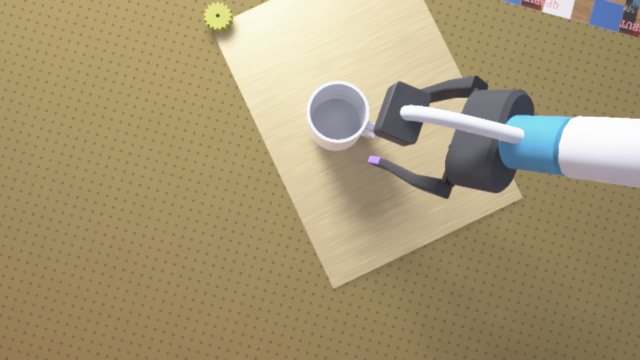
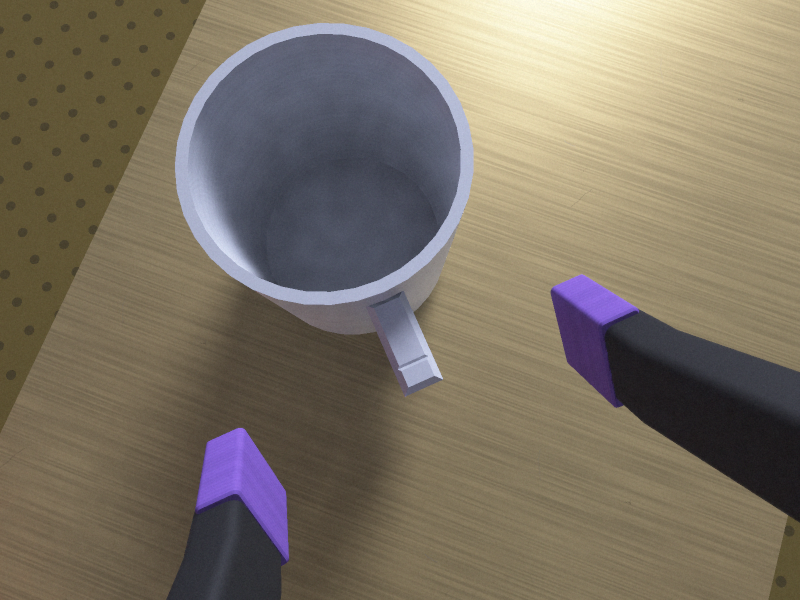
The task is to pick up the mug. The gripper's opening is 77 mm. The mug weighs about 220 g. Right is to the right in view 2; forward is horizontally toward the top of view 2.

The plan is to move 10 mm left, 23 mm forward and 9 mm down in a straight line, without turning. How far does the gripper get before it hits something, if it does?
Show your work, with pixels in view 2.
Path of the gripper's tip: [415, 392] to [378, 305]
Height above the table: 94 mm to 85 mm
Nothing is in the way.
Answer: All the way
